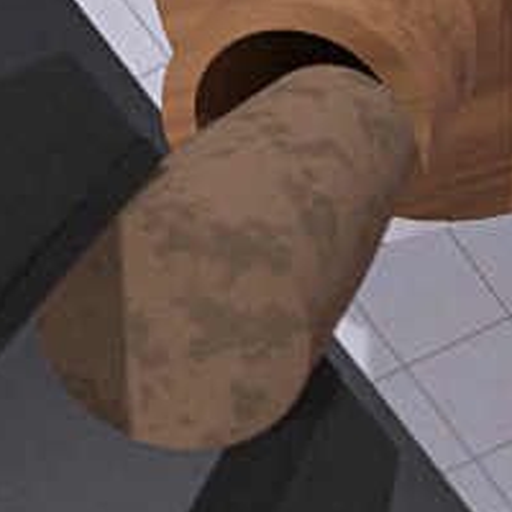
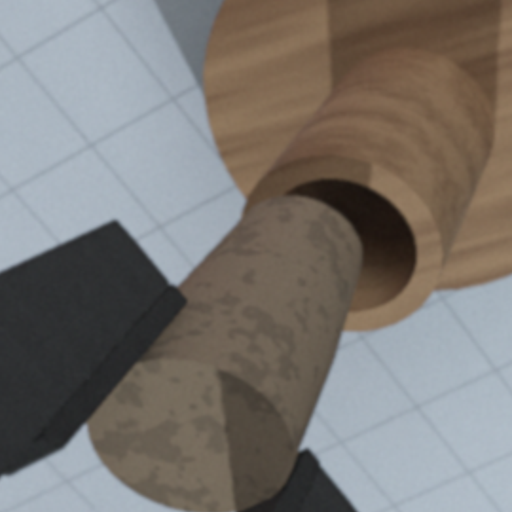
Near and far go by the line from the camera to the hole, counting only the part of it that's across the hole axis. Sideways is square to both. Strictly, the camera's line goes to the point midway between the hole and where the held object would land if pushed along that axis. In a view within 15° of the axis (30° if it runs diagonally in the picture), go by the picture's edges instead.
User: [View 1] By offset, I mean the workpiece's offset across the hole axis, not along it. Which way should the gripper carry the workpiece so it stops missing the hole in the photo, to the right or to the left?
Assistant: It should carry it to the left.
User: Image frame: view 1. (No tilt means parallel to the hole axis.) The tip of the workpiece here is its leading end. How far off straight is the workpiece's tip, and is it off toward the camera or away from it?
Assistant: 2°, away from the camera
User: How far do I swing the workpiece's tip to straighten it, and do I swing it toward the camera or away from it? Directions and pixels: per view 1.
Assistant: 2°, toward the camera
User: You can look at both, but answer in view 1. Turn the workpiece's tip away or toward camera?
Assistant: toward
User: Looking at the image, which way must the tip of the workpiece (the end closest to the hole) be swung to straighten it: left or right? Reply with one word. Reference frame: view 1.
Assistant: left
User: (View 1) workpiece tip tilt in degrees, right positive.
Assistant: 2
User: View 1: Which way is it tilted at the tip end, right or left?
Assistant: right
